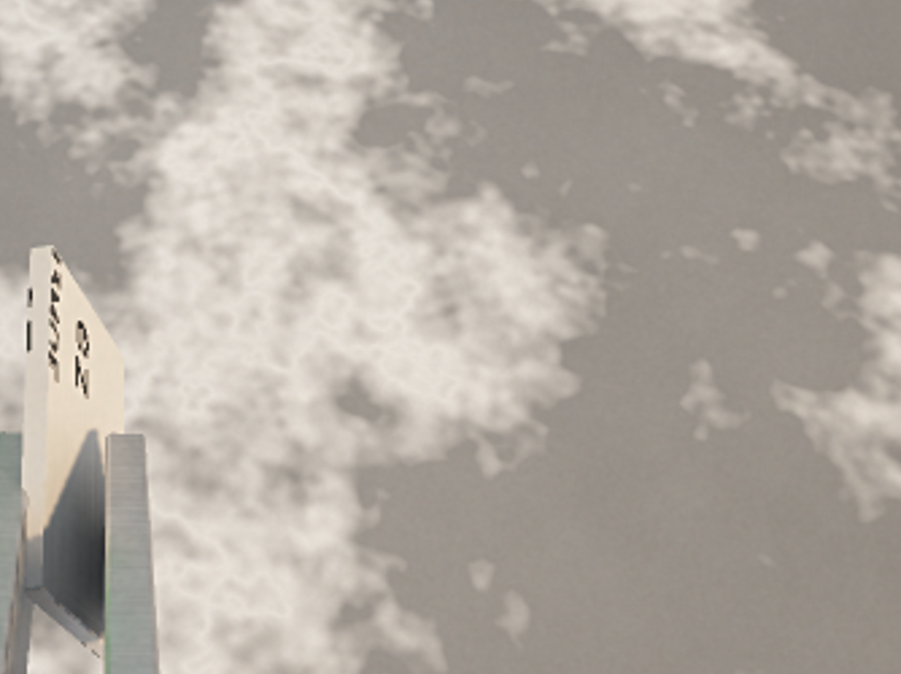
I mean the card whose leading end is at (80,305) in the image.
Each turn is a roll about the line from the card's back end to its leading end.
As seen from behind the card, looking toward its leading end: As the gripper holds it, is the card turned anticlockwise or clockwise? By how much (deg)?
17° anticlockwise
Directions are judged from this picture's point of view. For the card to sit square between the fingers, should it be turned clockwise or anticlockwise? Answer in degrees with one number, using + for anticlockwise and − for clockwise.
-17
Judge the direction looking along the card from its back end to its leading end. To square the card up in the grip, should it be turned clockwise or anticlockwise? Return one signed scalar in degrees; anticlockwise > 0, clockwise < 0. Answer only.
-17
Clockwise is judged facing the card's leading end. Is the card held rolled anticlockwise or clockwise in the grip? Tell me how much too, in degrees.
17° clockwise
